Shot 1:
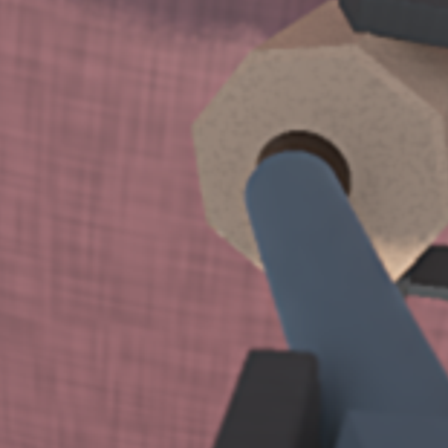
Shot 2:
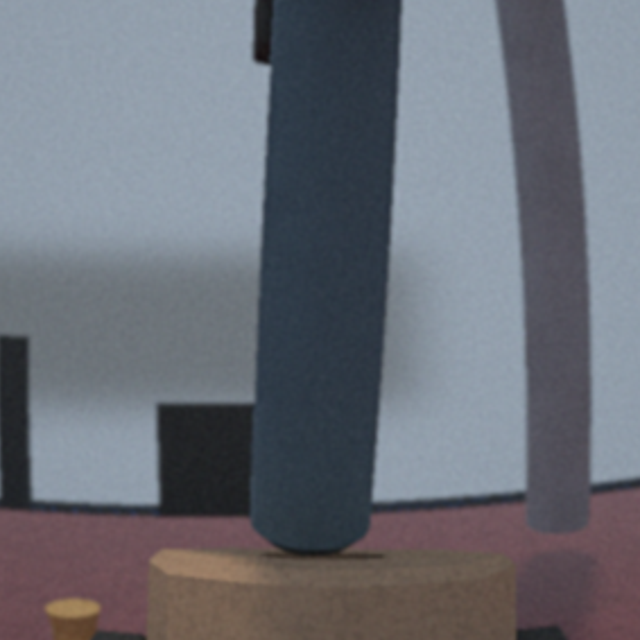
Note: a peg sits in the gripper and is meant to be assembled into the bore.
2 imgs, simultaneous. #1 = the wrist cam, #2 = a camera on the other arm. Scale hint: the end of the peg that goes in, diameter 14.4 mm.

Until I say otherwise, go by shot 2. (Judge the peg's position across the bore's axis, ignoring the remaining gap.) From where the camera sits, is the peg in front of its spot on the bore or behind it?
behind
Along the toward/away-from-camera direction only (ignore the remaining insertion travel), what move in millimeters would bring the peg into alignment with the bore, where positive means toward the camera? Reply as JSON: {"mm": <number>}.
{"mm": 1.1}
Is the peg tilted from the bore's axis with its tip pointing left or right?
left
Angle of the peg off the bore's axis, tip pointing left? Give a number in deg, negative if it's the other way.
2.4
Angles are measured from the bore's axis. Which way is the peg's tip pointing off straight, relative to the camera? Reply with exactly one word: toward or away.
away
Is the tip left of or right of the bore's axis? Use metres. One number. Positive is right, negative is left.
-0.0018
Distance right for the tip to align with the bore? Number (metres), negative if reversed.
0.0018
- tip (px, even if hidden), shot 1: x=289, y=190
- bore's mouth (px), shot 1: x=302, y=177
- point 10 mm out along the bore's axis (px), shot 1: x=284, y=199
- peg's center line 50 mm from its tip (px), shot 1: x=366, y=367
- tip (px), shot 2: x=309, y=536
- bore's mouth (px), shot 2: x=324, y=555
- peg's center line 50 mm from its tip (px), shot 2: x=332, y=112
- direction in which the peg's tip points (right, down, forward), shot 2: [-0.05, 1.00, 0.05]
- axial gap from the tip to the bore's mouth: 0.0023 m
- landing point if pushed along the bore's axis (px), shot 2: x=309, y=555
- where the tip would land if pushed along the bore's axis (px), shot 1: x=293, y=185
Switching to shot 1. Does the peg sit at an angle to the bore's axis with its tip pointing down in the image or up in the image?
up
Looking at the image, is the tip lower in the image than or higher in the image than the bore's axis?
lower
